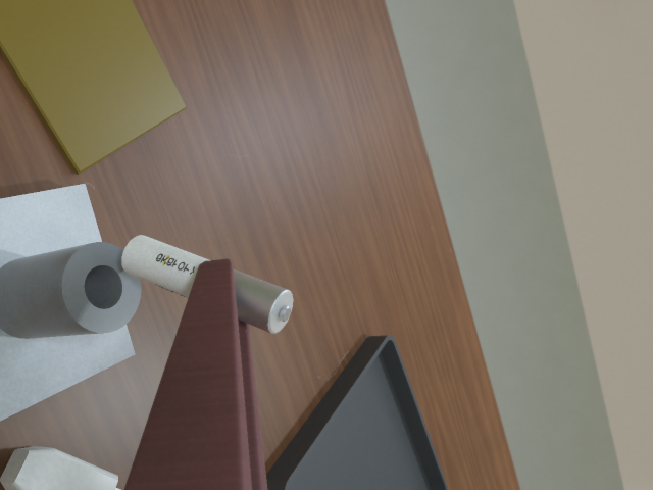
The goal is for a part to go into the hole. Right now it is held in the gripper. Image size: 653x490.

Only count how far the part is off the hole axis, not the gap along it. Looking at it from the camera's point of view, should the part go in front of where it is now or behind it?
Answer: front
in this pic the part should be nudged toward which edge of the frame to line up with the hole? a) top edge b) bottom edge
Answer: b
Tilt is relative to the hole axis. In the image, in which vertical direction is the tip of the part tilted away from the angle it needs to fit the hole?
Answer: Up
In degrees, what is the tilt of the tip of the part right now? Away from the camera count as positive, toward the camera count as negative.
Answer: -8°
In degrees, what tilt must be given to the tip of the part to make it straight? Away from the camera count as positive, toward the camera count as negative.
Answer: +8°
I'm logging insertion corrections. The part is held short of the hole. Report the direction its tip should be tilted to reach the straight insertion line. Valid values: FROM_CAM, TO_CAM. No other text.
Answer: FROM_CAM
